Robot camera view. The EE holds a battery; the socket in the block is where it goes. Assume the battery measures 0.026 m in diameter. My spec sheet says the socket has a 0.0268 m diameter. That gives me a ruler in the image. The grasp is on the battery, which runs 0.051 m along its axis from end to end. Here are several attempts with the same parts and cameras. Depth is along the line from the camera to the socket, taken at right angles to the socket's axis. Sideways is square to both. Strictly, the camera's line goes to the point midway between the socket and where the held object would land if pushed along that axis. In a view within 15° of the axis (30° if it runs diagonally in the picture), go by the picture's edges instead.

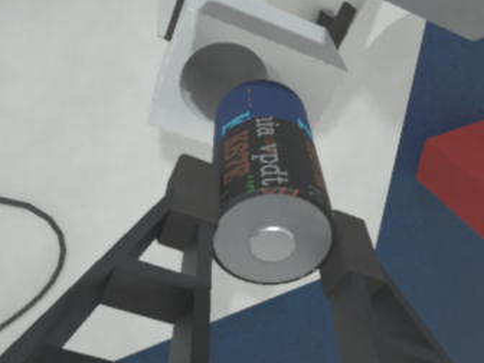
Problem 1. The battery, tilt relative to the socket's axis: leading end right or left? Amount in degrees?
Right, 1°
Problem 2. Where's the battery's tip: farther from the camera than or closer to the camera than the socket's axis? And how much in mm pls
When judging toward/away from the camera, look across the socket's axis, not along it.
Farther, 6.3 mm
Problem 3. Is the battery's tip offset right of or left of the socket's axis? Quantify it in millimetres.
Right, 9.4 mm

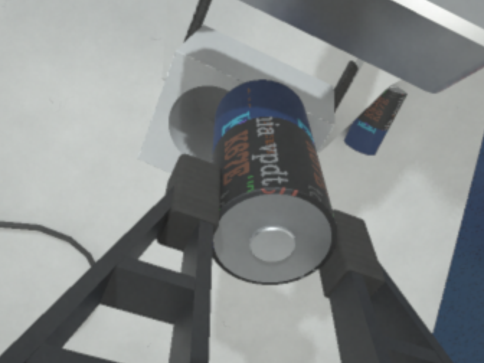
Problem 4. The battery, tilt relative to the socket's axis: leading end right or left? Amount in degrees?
Left, 11°
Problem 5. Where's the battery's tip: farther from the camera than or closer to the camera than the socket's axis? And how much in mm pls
Closer, 10.6 mm
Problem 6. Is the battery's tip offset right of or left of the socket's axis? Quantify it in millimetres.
Right, 12.4 mm

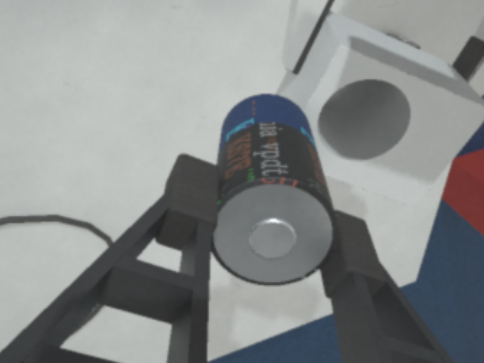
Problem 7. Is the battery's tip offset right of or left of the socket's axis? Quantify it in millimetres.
Left, 27.9 mm

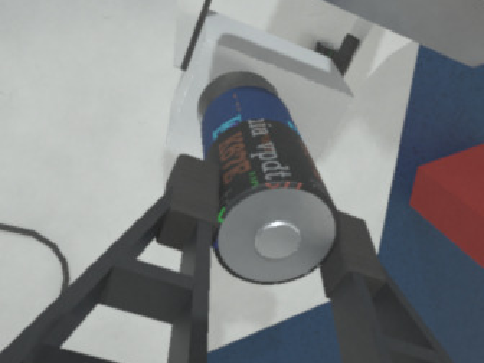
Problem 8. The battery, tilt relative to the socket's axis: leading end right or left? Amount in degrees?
Left, 3°
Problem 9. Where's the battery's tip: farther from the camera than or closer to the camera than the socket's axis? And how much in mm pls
Closer, 1.9 mm
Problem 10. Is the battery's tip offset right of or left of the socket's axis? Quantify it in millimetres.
Right, 1.2 mm

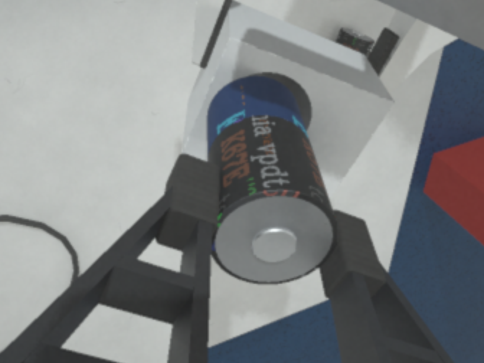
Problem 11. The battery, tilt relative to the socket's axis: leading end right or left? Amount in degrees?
Left, 2°
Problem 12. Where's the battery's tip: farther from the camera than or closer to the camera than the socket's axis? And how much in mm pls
Closer, 0.6 mm
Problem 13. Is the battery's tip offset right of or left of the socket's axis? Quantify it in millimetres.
Left, 3.4 mm

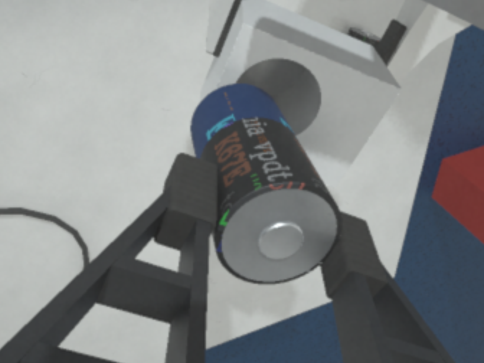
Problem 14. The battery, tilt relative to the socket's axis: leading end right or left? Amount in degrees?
Left, 10°
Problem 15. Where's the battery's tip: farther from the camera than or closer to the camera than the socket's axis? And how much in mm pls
Farther, 2.1 mm
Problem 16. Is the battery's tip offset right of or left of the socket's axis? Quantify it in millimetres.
Left, 12.1 mm
